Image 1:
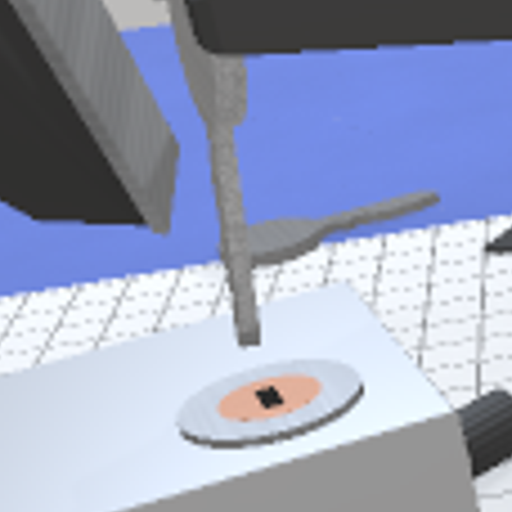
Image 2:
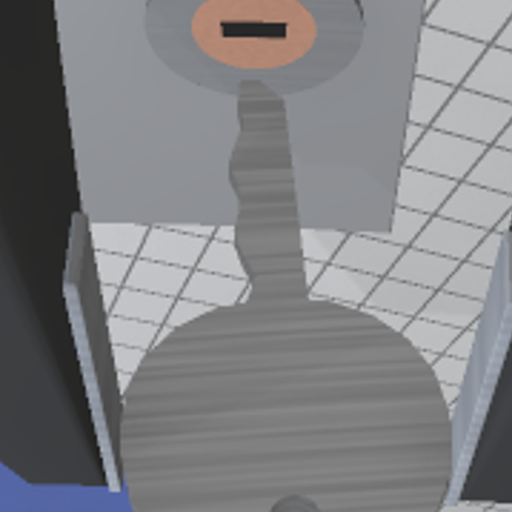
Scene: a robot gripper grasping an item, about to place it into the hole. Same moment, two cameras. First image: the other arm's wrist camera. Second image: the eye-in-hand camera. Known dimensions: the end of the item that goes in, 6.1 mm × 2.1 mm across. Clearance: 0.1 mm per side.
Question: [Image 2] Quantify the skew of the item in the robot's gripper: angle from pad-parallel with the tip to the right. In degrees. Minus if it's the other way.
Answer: -7
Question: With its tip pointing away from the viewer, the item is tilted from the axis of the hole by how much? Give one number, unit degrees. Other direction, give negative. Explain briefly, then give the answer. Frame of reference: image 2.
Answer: Tip at (249, 88)
30 mm back along its center line: (275, 340)
If it were straight, that would be at (231, 359)
The difference has a component of 18.4 px toward the viewer
At about 5.8 px/mm, that's 18.4 / 5.8 = 3.2 mm
Its tail end leans asin(3.2 / 30) = 6° that way, so its tip points away from the viewer
So: +6
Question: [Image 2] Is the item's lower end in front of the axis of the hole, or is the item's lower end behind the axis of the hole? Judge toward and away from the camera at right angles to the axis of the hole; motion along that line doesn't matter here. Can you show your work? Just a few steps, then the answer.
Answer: Image 2: tip at (249, 88), hole at (253, 29)
Image 1: tip at (248, 343), hole at (269, 397)
Let g be the gap along the axis, d the offset away from image 2's camera, and s the offset to the right in image 2
s ≈ 0.0 mm
In image 2 it looks 5.7 mm out along the axis: 0.74 g + 0.67 d = 5.7
In image 1 it looks -0.7 mm across the axis (right is positive): -1.0 d + 0.06 s = -0.7
Solving: g = 7.1 mm, d = 0.7 mm
So: Behind
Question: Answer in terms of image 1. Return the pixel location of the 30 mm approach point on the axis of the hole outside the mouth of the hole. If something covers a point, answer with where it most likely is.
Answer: (201, 146)
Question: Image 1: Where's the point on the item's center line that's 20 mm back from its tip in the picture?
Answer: (225, 177)
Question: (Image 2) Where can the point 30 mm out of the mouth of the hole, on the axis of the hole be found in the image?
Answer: (236, 285)
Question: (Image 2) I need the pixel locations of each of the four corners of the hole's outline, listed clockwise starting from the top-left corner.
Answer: (220, 20), (286, 22), (286, 38), (221, 36)
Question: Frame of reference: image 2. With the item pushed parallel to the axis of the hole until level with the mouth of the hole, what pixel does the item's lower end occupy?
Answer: (253, 33)
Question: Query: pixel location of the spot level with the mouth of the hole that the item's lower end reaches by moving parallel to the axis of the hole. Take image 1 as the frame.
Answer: (263, 399)
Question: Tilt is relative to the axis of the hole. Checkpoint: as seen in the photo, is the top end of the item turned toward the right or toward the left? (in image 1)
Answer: right
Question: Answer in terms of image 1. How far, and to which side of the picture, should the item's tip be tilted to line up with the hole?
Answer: 6° to the right
